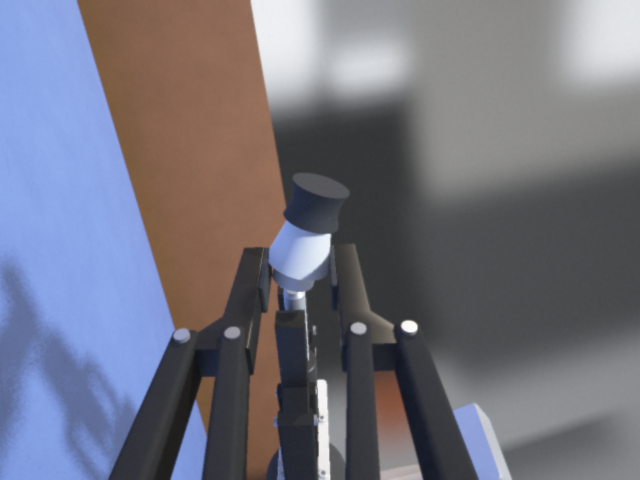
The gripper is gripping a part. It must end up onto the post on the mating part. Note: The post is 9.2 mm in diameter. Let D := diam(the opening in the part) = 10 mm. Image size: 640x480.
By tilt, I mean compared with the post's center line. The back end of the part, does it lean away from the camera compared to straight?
Yes

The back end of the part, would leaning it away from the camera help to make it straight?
No

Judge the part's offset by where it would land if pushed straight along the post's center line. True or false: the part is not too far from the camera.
True

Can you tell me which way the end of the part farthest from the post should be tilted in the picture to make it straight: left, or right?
Left
